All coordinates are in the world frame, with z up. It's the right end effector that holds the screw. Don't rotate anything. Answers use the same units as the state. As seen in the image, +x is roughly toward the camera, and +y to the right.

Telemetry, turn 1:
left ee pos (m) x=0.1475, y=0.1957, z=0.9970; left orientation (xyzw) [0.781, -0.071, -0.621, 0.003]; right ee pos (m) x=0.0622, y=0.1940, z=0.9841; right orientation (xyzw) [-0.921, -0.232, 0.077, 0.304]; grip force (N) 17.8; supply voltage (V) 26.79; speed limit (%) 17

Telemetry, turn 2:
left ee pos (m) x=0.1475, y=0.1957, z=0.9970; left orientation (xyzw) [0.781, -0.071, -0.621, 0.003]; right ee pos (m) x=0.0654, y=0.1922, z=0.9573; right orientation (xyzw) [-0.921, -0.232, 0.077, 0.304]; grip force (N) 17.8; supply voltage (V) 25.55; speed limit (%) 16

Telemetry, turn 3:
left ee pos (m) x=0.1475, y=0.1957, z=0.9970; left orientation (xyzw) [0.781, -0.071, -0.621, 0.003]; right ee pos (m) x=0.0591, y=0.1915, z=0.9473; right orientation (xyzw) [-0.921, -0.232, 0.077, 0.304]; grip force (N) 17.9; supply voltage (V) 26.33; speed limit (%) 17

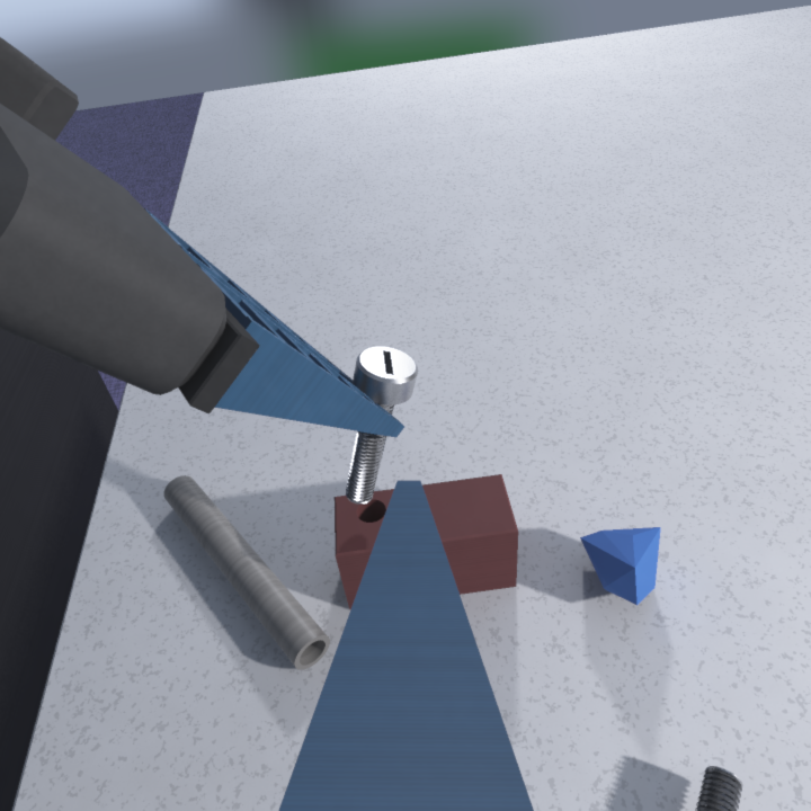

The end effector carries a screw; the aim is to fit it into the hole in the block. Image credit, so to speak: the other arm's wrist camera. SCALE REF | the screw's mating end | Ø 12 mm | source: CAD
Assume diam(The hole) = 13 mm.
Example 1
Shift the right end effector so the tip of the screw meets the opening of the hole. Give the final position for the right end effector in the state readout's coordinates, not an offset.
x=0.0590, y=0.1954, z=0.9359

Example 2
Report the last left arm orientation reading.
[0.781, -0.071, -0.621, 0.003]
